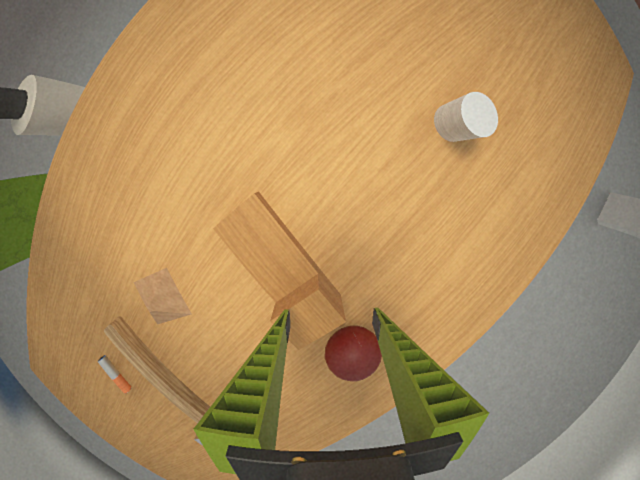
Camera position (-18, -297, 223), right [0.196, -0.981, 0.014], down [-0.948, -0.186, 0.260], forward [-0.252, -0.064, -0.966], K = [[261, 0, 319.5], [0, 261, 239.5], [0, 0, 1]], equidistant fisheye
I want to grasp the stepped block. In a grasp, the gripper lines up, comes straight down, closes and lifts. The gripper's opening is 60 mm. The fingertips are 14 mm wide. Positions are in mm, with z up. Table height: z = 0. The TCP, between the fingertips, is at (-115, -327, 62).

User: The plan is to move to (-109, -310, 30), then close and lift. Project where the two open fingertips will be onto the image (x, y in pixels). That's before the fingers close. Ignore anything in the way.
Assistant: (273, 287) and (346, 286)

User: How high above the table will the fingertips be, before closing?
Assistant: 30 mm

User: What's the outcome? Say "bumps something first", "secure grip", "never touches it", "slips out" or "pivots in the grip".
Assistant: slips out

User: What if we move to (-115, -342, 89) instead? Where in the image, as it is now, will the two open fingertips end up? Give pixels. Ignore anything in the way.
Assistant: (308, 344) and (400, 339)

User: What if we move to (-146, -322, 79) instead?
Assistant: (275, 363) and (358, 362)

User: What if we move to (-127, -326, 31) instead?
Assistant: (289, 310) and (360, 309)

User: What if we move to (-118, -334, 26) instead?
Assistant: (300, 299) and (370, 298)
